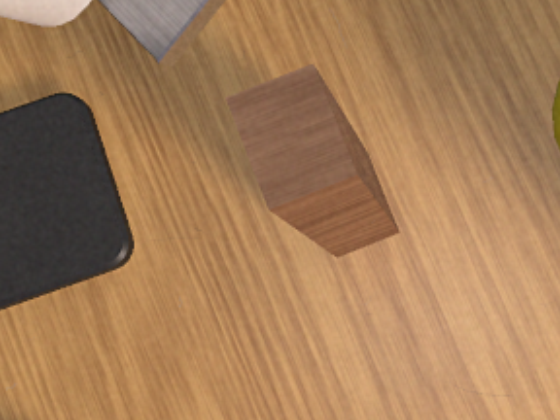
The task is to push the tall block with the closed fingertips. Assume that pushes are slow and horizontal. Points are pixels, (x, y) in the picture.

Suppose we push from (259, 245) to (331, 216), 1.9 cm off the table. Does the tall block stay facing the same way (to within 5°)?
No

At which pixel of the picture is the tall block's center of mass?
(327, 176)
